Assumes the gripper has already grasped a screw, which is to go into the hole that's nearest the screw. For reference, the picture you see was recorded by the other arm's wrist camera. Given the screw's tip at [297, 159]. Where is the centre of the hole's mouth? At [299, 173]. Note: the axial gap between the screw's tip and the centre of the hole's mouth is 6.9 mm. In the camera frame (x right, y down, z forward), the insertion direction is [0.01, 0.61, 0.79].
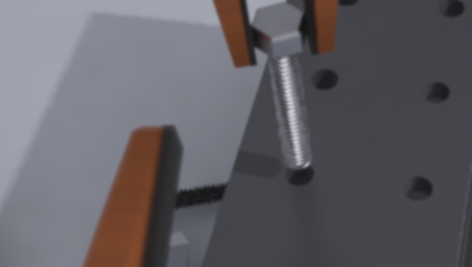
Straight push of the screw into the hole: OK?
Yes. It's lined up and straight, so guide it straight in.

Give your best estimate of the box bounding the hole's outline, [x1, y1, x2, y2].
[284, 162, 313, 185]

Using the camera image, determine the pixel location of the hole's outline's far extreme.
[297, 162]

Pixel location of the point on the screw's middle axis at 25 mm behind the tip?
[289, 101]

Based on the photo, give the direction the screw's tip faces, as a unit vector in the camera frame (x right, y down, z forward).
[0.01, 0.62, 0.79]

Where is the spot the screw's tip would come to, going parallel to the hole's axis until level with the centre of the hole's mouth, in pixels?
[299, 173]
